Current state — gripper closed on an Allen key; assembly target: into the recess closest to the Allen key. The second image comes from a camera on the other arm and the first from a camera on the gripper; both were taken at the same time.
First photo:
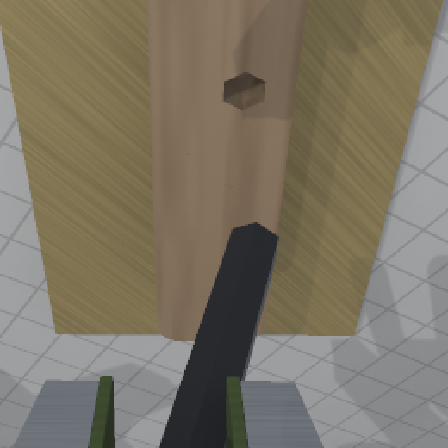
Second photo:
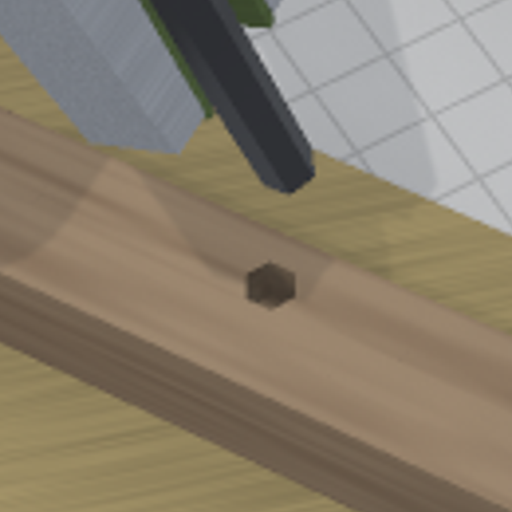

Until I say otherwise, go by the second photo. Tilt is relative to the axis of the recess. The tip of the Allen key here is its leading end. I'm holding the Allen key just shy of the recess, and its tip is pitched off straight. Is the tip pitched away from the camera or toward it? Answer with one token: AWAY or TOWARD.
AWAY
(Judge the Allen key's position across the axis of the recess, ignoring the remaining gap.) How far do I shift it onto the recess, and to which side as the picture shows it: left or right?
3.6 mm to the left
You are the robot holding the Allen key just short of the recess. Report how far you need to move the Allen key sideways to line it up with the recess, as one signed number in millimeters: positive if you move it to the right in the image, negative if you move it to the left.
-3.6 mm
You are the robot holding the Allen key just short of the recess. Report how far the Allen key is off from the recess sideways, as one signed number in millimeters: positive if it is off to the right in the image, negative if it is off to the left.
+3.6 mm
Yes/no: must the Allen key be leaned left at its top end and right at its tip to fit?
no
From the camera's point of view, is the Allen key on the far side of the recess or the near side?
The near side
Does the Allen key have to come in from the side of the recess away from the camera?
No
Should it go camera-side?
No.
